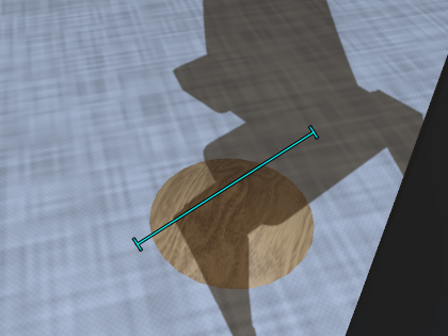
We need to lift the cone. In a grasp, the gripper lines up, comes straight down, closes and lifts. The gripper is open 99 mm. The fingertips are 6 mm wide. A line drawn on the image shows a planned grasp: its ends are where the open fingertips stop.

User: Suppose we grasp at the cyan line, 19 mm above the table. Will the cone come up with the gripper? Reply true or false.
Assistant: false
